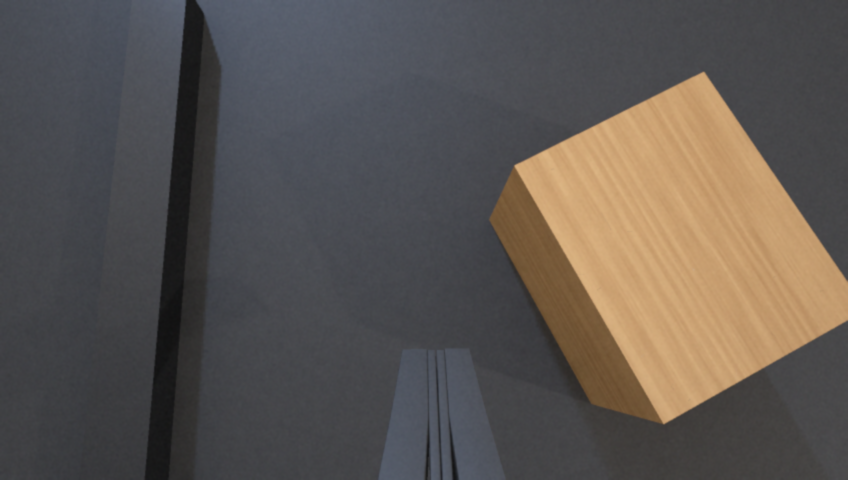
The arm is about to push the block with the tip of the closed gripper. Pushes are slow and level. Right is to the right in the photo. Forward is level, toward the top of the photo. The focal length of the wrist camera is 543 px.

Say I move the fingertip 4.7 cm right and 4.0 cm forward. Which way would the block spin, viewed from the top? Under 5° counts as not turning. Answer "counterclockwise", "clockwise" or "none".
clockwise

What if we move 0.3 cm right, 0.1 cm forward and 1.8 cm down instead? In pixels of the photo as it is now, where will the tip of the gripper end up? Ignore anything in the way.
[446, 359]

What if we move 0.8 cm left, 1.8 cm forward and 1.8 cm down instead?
[406, 296]

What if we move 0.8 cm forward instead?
[435, 330]

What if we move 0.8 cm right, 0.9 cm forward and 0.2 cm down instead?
[469, 328]

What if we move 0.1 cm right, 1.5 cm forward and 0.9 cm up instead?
[442, 296]

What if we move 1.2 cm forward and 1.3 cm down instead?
[434, 319]
